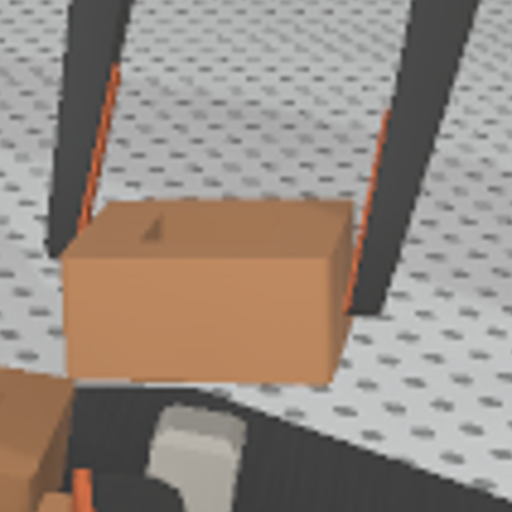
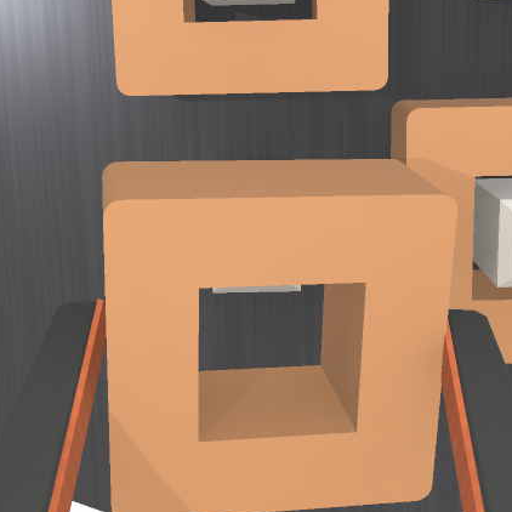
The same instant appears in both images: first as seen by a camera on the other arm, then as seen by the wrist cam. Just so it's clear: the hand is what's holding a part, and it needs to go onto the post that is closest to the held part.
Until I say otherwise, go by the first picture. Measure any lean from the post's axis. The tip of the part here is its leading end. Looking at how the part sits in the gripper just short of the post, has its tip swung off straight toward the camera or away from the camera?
Its tip has swung 6° toward the camera.
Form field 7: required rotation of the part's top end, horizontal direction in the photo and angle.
Right, 10°
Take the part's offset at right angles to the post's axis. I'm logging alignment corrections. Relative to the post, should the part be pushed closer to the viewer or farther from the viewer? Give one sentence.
It should be pushed closer to the viewer.
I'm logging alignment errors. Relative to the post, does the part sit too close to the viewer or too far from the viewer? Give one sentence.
It sits too far from the viewer.
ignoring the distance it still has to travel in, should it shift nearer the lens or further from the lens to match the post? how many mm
nearer the lens, 4.9 mm
